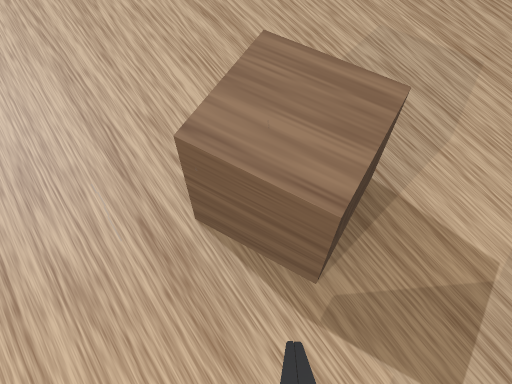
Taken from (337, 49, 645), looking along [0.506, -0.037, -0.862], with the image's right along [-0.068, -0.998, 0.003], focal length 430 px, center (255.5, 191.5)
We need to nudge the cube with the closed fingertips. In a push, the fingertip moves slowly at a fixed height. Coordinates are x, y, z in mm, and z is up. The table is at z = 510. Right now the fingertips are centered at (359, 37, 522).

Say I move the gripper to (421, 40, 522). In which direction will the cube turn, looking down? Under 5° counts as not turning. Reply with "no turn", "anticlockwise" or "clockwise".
clockwise
